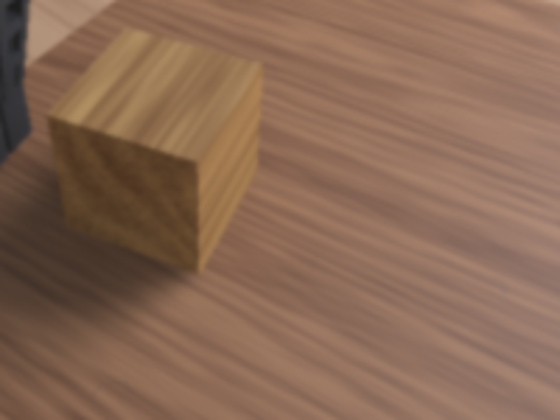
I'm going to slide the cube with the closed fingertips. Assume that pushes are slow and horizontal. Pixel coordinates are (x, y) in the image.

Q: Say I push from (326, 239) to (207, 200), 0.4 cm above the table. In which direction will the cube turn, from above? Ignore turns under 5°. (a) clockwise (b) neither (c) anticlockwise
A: b
